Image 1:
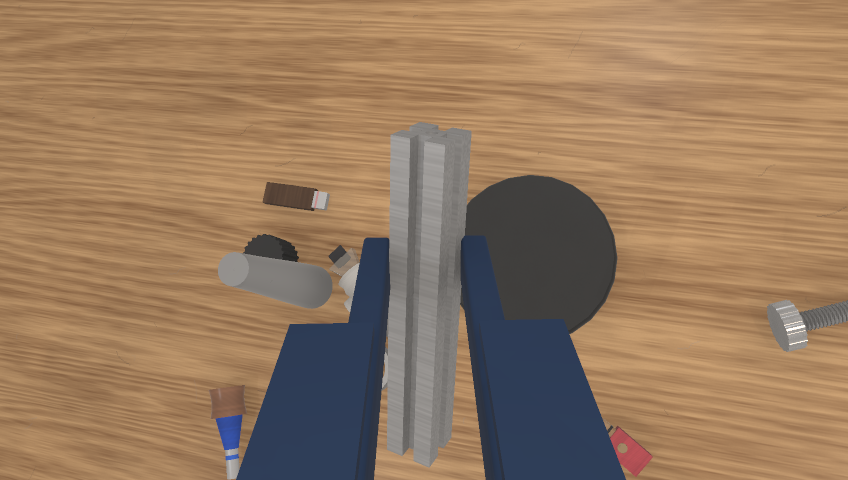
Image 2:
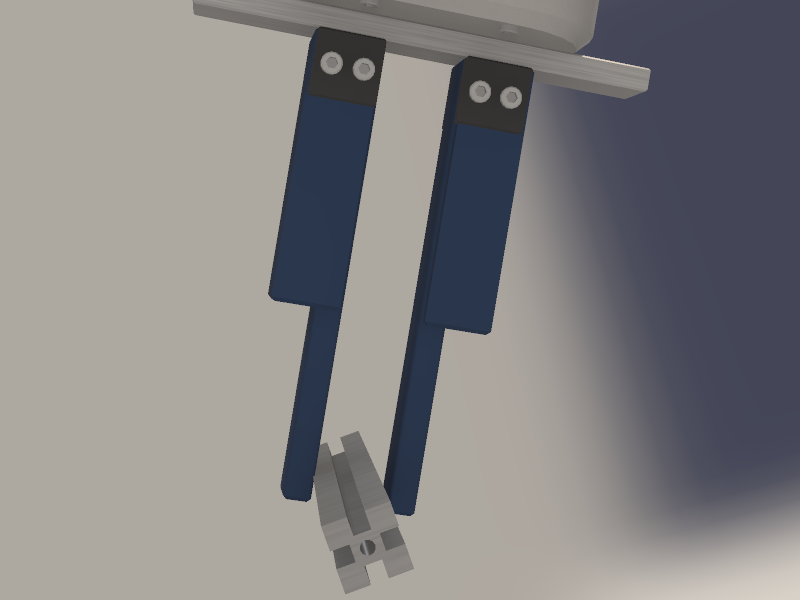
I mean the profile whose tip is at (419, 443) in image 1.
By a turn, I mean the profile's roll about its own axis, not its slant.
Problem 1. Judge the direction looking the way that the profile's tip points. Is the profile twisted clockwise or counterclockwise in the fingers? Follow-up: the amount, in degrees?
29° clockwise
